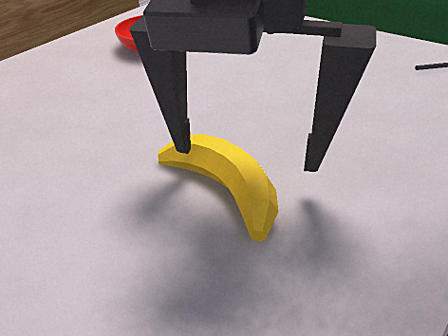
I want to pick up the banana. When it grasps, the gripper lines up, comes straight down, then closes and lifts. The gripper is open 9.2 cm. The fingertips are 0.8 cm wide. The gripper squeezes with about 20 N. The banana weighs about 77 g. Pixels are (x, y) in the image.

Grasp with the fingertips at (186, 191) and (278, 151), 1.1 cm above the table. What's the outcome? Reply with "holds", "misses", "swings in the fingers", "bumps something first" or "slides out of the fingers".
holds
